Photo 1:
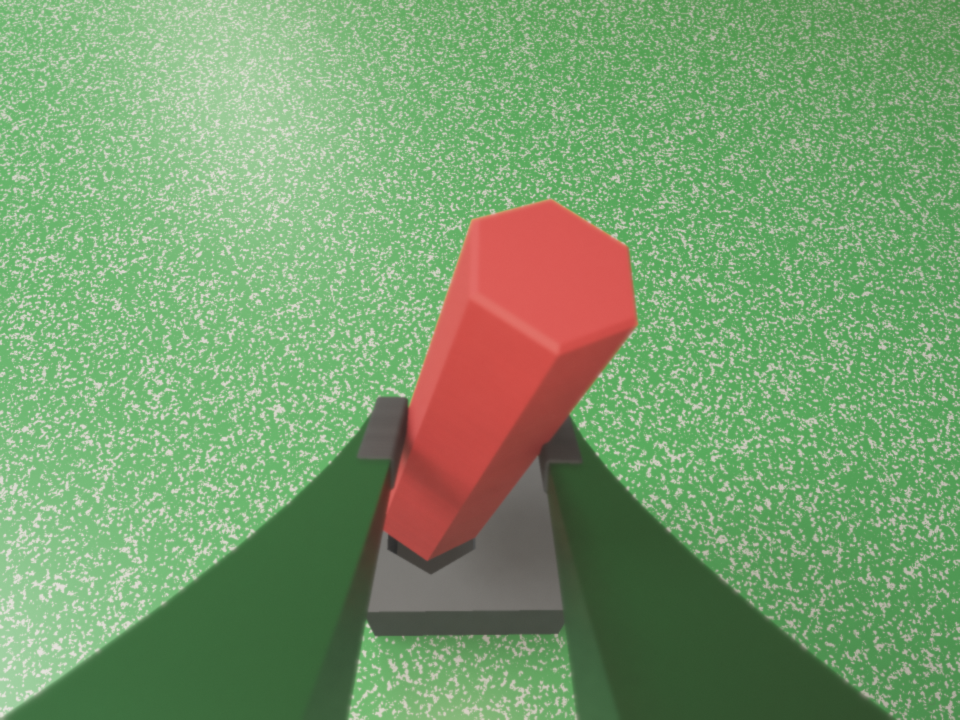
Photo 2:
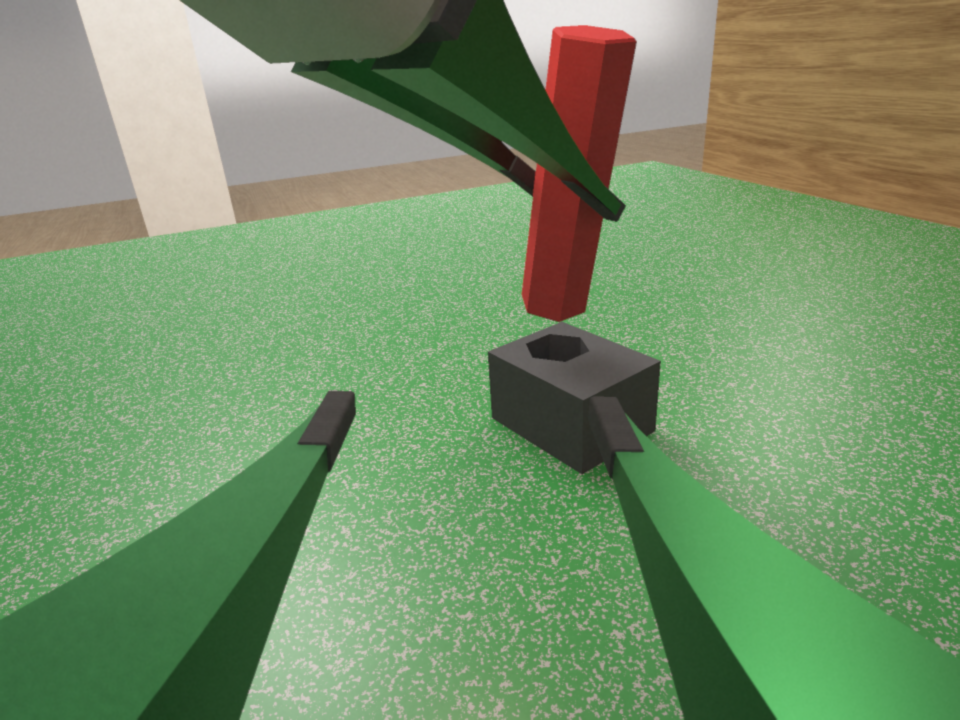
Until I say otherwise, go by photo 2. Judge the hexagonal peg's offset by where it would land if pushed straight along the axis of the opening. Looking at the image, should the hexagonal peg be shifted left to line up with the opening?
No

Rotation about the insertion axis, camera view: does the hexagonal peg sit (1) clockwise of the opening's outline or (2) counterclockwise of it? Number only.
1

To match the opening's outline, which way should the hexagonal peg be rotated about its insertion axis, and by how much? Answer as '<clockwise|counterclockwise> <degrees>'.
counterclockwise 2

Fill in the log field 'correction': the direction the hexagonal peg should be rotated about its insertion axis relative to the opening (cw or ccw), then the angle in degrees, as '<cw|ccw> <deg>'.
ccw 2

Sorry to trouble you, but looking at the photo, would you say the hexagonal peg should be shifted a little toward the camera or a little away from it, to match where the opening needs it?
away

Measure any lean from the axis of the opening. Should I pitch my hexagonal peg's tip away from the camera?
No.

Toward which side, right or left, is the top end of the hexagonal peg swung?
right
